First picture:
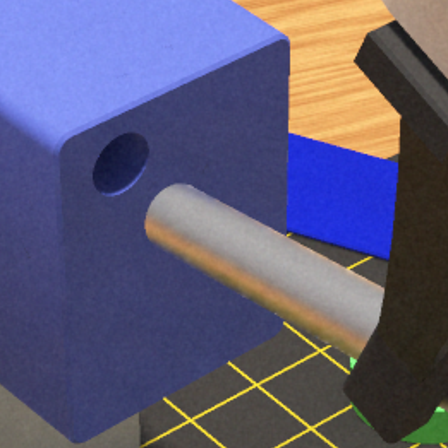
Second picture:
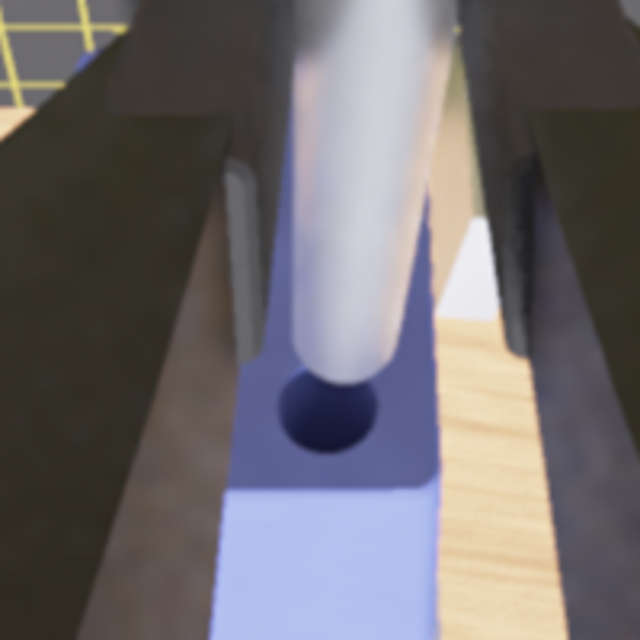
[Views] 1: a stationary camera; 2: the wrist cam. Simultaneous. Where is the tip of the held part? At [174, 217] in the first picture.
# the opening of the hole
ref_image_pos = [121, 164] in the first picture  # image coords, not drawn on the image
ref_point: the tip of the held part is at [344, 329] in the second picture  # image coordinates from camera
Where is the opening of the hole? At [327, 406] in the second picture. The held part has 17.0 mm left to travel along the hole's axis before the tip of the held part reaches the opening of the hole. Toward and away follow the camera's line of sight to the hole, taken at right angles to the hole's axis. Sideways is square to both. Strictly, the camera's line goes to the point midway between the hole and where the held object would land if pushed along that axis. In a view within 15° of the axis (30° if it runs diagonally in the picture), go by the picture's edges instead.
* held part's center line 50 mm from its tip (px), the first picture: [365, 321]
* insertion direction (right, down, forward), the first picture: [-0.72, -0.50, 0.48]
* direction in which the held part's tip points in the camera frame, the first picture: [-0.68, -0.36, 0.64]
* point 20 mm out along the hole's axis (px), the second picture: [321, 316]
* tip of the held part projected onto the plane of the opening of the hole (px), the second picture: [348, 405]
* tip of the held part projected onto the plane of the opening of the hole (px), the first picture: [109, 170]
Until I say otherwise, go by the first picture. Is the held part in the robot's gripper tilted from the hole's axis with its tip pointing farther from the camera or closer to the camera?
farther
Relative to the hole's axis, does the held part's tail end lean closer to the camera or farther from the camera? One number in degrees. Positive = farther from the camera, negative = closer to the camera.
-11
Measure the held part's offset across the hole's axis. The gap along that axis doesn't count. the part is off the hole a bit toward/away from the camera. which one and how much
toward, 1.5 mm
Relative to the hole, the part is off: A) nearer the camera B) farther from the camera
A
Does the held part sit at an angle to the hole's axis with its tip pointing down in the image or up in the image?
down
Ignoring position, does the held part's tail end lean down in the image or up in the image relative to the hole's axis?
up
